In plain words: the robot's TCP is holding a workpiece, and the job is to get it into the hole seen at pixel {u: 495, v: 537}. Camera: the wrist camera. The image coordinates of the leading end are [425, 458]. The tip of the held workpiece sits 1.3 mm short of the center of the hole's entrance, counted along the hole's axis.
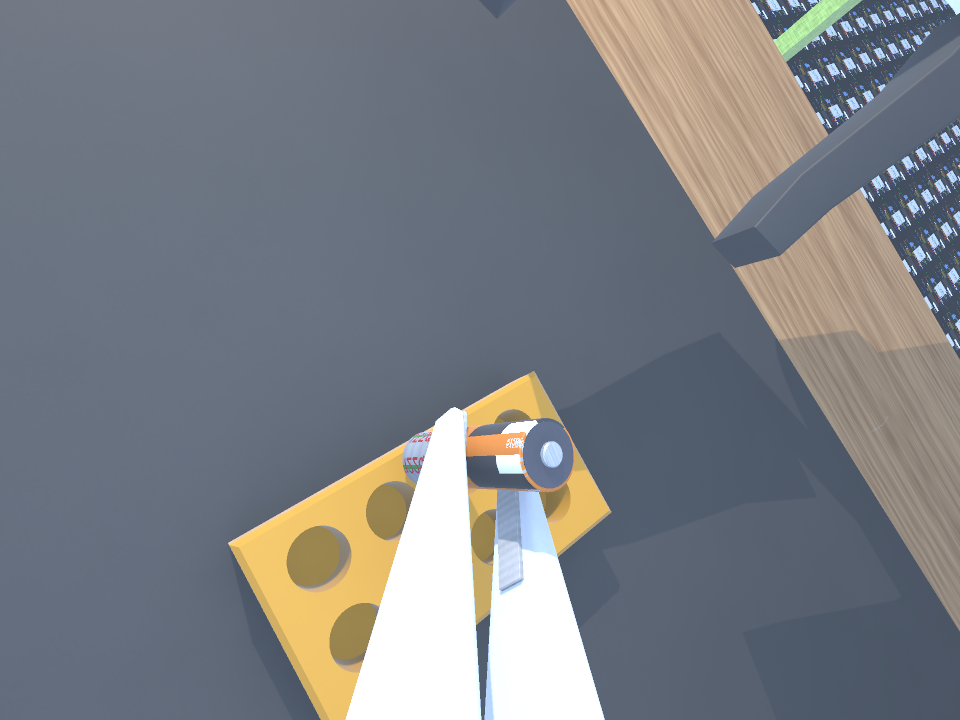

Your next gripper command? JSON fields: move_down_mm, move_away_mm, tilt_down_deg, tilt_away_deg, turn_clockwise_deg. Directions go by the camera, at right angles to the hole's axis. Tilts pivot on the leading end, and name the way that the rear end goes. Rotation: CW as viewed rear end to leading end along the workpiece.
{"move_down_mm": 22.5, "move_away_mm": 19.1, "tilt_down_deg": -5, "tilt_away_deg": -9, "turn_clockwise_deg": 0}
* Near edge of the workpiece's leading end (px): [401, 460]
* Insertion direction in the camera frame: [-0.43, 0.26, 0.87]
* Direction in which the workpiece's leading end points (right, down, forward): [-0.57, 0.16, 0.81]
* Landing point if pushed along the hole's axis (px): [424, 459]
